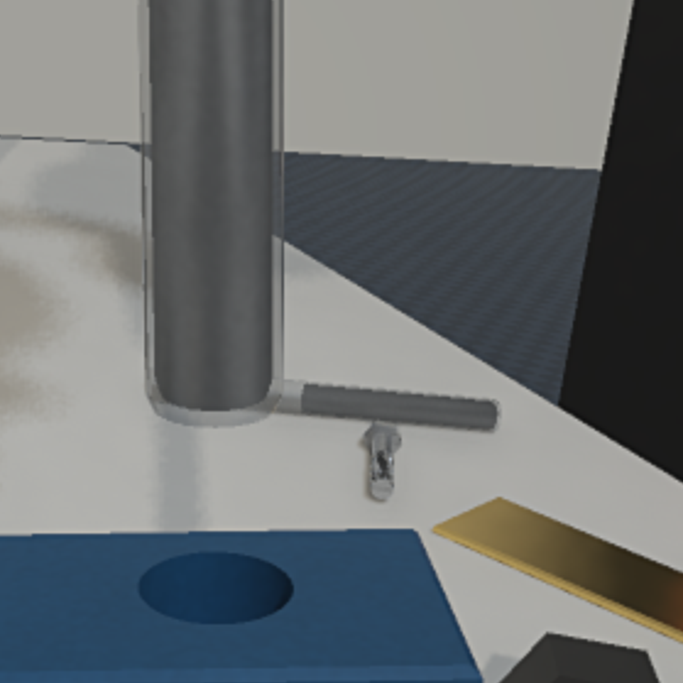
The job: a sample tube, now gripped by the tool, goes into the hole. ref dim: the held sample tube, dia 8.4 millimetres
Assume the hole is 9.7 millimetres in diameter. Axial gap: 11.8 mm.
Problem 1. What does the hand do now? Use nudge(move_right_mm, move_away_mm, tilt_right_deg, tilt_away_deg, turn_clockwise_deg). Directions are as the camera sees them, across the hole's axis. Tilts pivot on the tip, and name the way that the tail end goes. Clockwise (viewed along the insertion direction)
nudge(0.0, 0.0, 0, 0, 0)
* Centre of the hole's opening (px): (215,586)
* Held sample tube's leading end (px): (213,405)
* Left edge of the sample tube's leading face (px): (151,405)
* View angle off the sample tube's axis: 70 degrees
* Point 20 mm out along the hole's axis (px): (212,275)
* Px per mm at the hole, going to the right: 16.1
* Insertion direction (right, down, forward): [0.02, 0.98, 0.17]
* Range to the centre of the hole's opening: 9.7 cm
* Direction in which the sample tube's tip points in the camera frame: [0.02, 0.98, 0.17]
